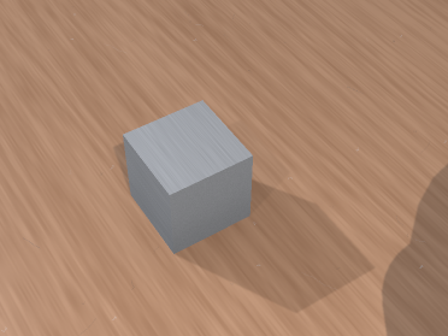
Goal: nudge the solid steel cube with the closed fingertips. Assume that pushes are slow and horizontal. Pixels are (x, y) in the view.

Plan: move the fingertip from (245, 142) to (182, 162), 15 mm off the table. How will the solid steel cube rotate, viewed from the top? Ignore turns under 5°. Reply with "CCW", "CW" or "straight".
CCW
